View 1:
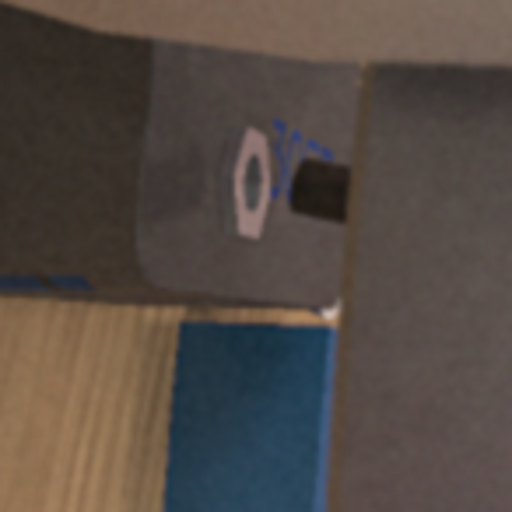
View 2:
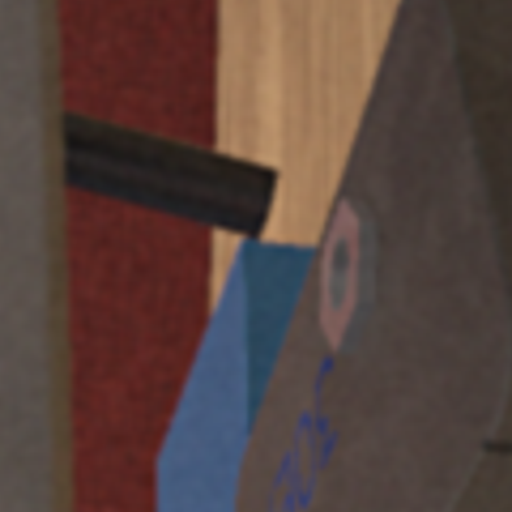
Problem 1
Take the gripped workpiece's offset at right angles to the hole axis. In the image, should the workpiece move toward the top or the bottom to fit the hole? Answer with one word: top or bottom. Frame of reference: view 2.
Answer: bottom
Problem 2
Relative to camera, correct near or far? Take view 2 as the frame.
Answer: Far
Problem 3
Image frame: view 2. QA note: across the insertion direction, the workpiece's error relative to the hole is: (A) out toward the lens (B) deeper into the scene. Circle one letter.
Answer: A
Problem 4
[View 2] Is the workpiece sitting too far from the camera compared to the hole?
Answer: No
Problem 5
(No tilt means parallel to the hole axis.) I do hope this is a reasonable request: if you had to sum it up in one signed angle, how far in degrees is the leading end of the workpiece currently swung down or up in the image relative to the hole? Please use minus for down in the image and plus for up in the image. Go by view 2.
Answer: -10°
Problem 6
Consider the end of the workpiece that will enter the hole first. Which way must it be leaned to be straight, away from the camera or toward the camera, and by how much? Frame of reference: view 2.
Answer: Away from the camera, 5°
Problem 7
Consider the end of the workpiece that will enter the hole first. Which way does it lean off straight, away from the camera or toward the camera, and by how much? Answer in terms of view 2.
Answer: Toward the camera, 5°
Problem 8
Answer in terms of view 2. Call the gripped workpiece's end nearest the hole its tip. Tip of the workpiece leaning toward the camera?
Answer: Yes
